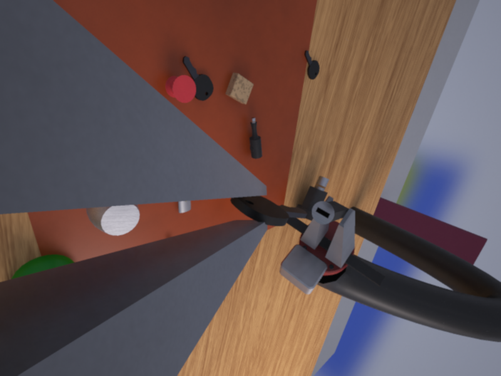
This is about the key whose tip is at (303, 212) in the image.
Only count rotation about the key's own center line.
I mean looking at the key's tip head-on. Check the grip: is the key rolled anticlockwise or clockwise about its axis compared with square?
anticlockwise

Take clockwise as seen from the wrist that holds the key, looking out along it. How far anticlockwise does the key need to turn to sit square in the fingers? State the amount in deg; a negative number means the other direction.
27
